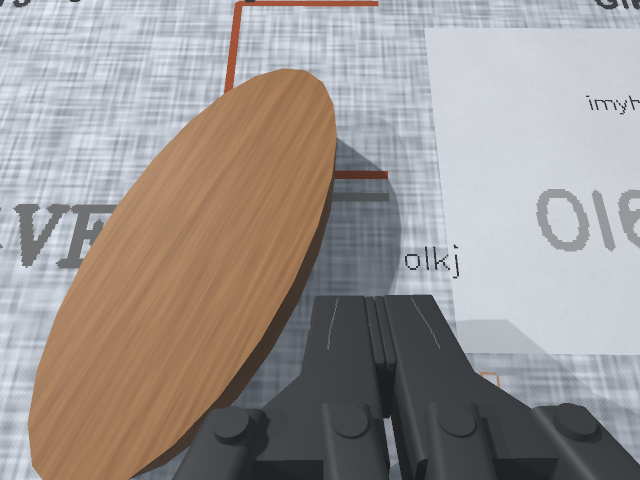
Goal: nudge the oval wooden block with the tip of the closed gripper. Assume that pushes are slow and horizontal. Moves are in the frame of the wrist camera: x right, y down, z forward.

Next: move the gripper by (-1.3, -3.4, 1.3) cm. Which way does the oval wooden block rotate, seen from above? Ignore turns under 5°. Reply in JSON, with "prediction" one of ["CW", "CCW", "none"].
{"prediction": "CCW"}

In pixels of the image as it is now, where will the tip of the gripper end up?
(308, 166)

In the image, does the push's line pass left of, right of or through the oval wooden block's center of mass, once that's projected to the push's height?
Right of it
